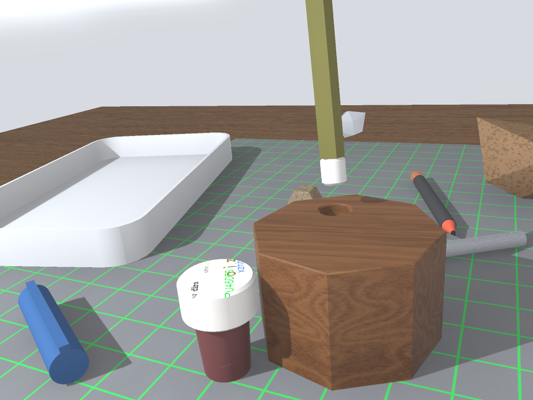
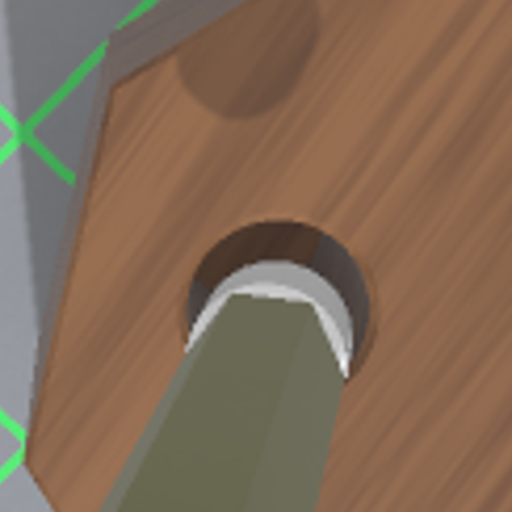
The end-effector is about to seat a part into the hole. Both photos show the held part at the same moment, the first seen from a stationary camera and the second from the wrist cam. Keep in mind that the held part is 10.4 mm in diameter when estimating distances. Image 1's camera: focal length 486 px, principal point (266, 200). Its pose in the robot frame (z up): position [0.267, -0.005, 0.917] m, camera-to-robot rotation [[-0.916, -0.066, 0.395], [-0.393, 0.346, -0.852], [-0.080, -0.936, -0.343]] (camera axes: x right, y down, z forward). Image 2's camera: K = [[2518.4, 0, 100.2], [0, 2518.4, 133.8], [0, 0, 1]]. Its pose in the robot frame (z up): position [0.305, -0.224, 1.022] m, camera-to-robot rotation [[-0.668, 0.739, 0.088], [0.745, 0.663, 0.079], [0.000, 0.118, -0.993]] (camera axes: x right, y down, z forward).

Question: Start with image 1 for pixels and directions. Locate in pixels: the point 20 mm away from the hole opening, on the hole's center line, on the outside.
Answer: (333, 164)

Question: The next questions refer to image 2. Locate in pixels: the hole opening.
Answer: (278, 312)

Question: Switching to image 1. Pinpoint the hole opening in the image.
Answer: (335, 209)

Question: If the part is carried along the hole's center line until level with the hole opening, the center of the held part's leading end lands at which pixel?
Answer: (335, 208)

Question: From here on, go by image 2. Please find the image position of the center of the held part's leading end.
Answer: (276, 334)

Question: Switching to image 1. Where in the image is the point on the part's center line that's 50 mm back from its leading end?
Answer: (323, 60)

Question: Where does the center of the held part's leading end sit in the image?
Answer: (334, 183)

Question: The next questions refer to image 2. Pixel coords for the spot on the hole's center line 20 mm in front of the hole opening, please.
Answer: (300, 369)

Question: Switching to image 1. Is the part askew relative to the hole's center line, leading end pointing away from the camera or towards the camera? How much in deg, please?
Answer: towards, 8°

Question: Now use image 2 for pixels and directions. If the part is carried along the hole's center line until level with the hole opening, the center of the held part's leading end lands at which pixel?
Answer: (266, 303)

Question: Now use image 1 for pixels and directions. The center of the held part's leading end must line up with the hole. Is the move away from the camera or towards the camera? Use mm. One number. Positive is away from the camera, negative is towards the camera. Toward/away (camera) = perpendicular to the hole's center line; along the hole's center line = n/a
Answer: -1.1

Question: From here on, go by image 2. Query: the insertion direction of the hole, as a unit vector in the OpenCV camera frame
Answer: [0.00, -0.12, 0.99]

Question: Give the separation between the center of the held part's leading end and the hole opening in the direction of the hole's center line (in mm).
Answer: 11.2 mm

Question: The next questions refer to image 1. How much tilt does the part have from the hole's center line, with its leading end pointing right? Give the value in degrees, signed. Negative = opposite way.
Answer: 3

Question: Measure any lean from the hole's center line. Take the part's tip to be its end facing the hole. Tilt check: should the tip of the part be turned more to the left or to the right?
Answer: left
